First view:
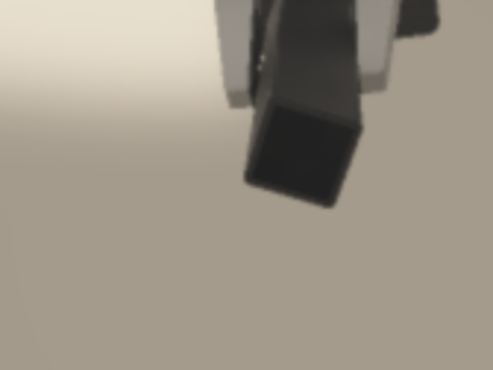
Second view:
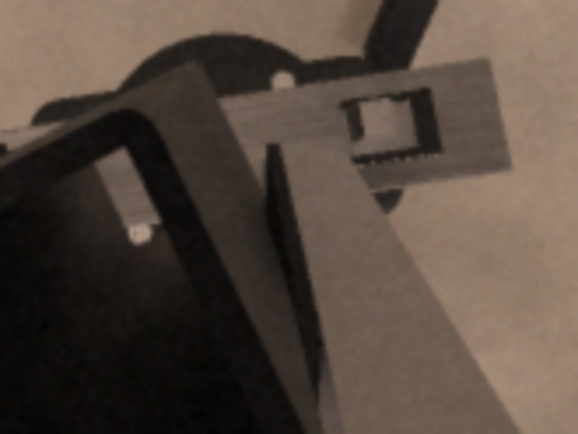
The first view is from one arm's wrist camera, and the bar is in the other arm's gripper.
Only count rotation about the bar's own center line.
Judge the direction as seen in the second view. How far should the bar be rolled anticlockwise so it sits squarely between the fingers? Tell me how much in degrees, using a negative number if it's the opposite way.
-26
